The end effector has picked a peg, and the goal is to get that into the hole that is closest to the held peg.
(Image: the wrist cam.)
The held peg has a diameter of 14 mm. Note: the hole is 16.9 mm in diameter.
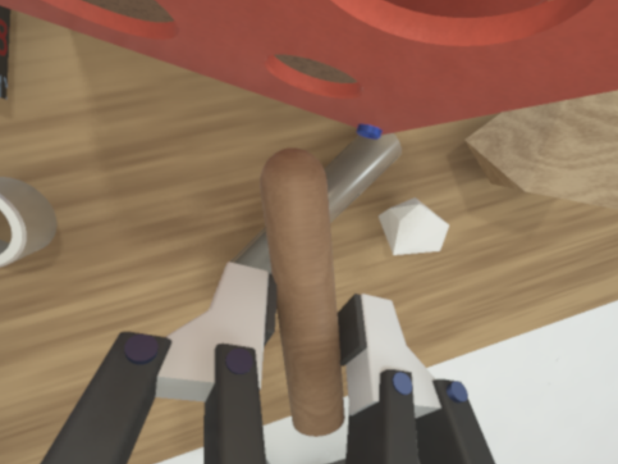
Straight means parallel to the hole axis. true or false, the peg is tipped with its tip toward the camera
false
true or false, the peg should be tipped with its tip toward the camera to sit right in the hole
true
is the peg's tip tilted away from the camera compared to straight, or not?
yes
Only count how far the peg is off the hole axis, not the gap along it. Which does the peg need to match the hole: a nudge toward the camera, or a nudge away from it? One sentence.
It needs a nudge toward the camera.
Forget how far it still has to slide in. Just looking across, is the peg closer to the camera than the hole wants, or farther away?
farther away
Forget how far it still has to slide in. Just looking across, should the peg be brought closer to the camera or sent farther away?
closer
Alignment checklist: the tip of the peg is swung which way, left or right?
left
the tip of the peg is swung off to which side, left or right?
left
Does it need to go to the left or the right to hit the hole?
right
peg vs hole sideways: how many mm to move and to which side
2 mm, right
